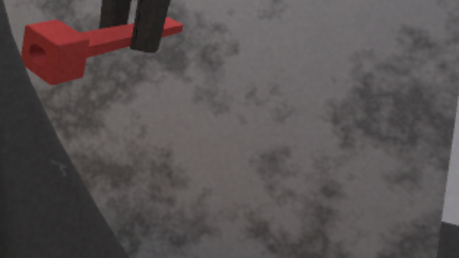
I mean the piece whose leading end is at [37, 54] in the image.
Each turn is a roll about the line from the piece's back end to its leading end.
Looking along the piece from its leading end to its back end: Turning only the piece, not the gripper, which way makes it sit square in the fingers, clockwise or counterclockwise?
counterclockwise
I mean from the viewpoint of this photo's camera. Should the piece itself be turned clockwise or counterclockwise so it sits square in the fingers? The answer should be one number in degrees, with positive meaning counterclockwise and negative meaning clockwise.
15
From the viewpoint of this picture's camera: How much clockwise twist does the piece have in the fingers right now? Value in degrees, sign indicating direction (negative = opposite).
15
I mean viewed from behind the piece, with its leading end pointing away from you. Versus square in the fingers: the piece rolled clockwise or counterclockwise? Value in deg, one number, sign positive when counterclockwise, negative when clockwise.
15
